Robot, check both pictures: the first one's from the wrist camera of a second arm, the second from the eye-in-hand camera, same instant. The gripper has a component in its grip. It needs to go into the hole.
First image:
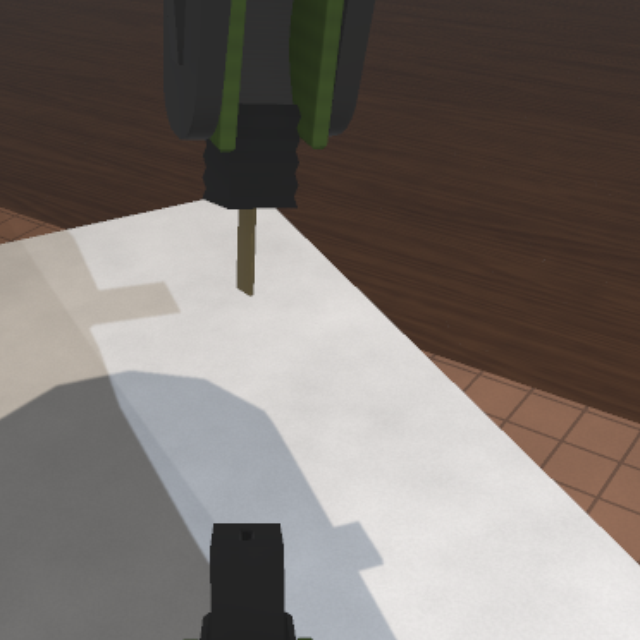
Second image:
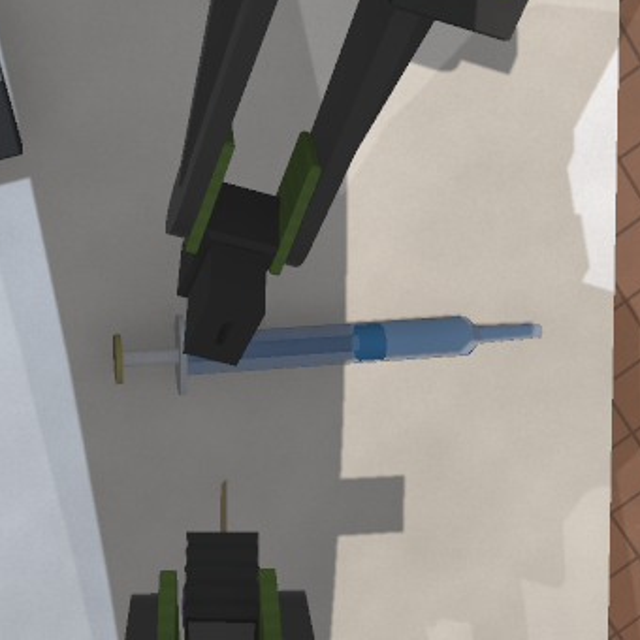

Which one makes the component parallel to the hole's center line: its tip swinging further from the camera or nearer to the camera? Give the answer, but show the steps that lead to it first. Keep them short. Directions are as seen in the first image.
If it were straight, the component would be seen about 91° from end-on
It's seen about 78° from end-on
Its back end leans 91 - 78 = 13° nearer to the camera, so its tip points further from the camera
So: Nearer
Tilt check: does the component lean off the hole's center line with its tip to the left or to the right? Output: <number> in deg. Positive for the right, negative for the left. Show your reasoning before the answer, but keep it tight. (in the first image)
Tip at [246, 292]
30 mm back along its center line: [253, 24]
If it were straight, that would be at [243, 34]
The difference has a component of 9.7 px to the right
At about 8.88 px/mm, that's 9.7 / 8.88 = 1.1 mm
Its back end leans asin(1.1 / 30) = 2° that way, so its tip points to the left
So: -2
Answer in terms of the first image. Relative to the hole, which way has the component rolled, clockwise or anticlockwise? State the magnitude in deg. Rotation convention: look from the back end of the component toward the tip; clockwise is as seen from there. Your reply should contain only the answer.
Anticlockwise, 19°
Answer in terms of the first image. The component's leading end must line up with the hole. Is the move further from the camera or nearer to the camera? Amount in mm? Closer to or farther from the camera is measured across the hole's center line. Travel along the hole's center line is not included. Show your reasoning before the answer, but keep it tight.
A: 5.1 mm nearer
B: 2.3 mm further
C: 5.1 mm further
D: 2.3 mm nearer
The first image: tip at [246, 292], hole at [246, 534]
The second image: tip at [223, 494], hole at [223, 334]
Let g be the gap along the axis, d the offset away from the first image's camera, and s the offset to the right in the first image
s ≈ 0.2 mm
In the first image it looks 27.2 mm out along the axis: 0.98 g + 0.22 d = 27.2
In the second image it looks 19.4 mm out along the axis: 0.78 g + 0.61 d - 0.17 s = 19.4
Solving: g = 28.9 mm, d = -5.1 mm
So: C
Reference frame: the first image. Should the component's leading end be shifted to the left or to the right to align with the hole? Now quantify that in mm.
Left, 0.2 mm
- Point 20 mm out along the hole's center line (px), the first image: [245, 367]
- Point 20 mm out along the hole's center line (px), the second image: [216, 453]
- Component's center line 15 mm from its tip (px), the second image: [222, 595]
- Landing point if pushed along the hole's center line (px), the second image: [233, 312]
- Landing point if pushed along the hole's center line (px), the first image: [248, 544]
